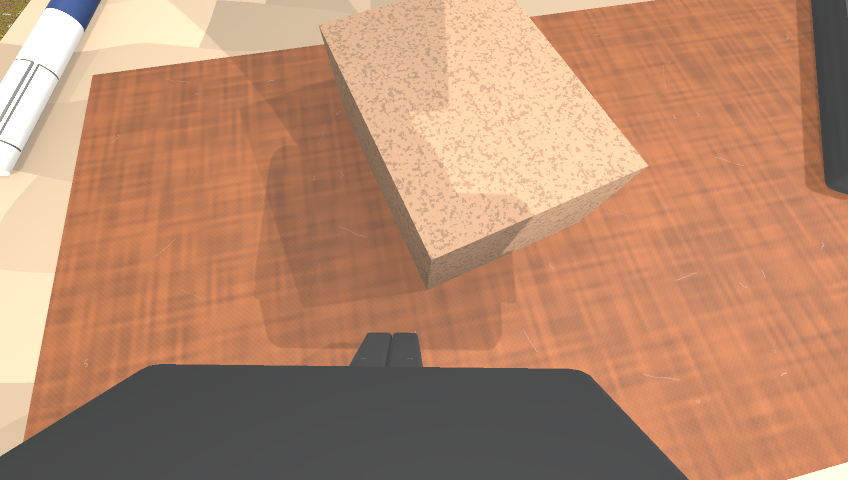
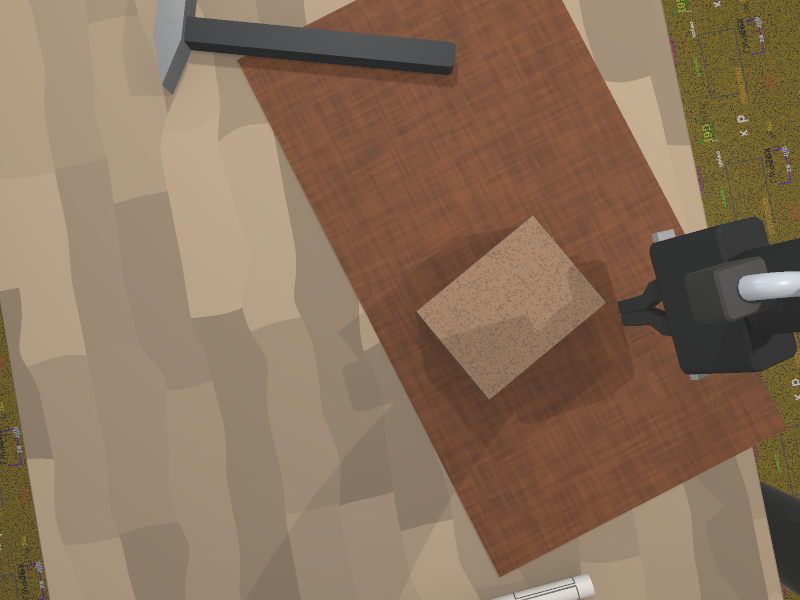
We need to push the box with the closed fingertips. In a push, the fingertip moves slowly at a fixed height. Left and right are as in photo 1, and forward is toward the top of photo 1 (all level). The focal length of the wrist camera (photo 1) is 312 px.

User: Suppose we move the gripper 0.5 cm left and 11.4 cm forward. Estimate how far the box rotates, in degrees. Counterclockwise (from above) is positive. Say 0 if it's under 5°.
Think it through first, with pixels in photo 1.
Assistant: The push goes from (392, 348) to (390, 112).
In photo 1, it goes mostly up.
The center of mass is at (460, 132). Projected to the push's height, it's at (457, 146).
The push's line passes left of the center of mass.
Pushing up, left of the center of mass, turns it clockwise.
Answer: -25
